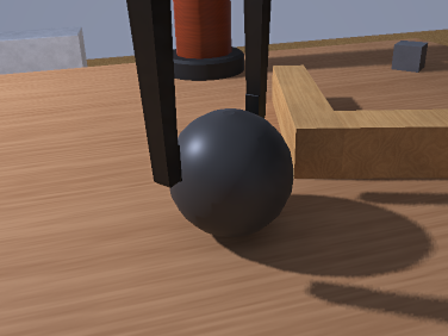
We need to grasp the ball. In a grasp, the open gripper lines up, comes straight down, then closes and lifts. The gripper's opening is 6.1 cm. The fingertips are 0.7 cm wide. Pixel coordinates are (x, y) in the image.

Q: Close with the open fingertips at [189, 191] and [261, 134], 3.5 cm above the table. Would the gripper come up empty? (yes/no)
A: no
